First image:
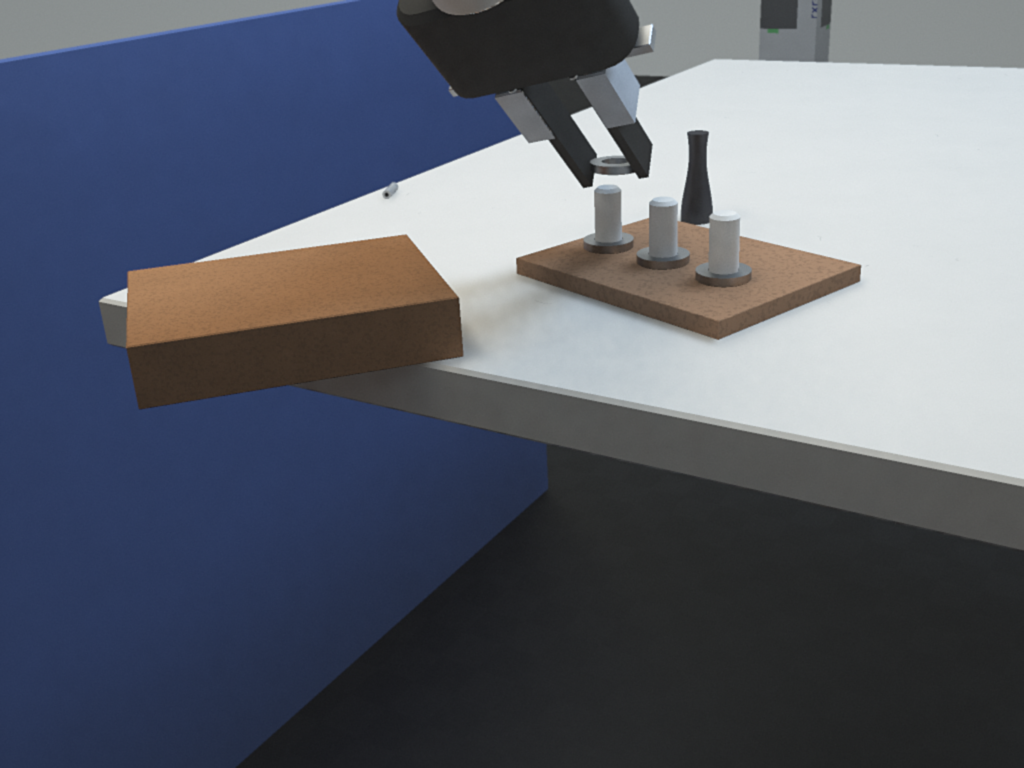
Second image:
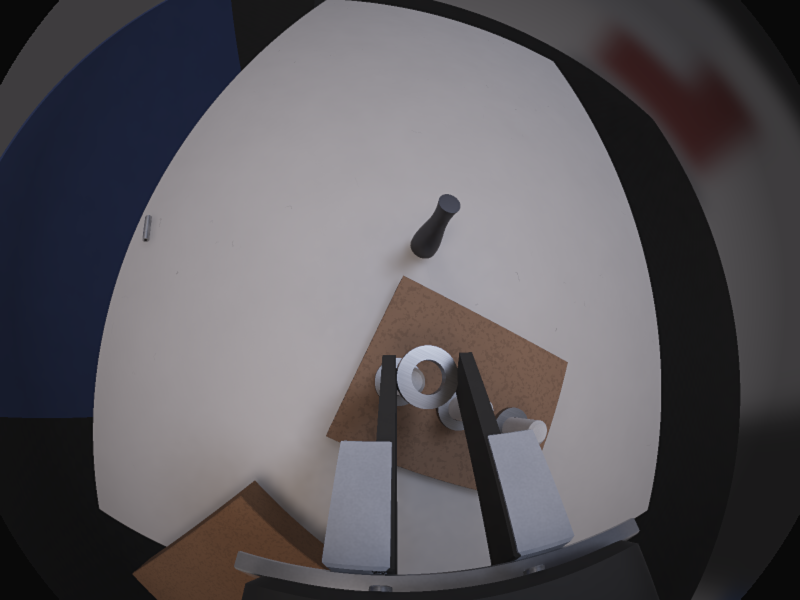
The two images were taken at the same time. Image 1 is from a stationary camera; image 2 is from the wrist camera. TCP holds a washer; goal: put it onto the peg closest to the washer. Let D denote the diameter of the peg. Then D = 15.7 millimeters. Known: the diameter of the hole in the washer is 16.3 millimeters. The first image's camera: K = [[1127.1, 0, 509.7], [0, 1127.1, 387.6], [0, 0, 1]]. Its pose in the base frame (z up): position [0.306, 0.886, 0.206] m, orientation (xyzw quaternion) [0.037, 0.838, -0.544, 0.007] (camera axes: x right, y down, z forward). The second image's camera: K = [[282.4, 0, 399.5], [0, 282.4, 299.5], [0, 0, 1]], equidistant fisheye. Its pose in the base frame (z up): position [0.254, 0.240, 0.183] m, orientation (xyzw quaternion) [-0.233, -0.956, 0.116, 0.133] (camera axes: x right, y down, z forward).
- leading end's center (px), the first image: [616, 169]
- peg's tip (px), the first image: [607, 186]
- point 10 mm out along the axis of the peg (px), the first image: [607, 169]
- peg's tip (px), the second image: [411, 381]
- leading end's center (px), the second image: [425, 377]
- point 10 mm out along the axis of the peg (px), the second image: [416, 381]
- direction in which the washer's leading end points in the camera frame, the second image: [-0.20, 0.30, 0.93]
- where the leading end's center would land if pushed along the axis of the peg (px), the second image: [420, 378]
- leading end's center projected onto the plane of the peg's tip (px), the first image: [616, 186]
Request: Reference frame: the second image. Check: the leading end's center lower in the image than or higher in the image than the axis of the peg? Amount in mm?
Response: higher, 1.9 mm
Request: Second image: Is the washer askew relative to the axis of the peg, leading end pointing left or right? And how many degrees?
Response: right, 0.1 degrees
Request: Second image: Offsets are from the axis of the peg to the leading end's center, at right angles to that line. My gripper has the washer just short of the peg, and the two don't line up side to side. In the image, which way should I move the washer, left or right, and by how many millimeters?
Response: Left, 4.7 mm
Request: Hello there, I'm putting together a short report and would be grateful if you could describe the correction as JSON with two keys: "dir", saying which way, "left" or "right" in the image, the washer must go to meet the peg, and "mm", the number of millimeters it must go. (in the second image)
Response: {"dir": "left", "mm": 4.7}
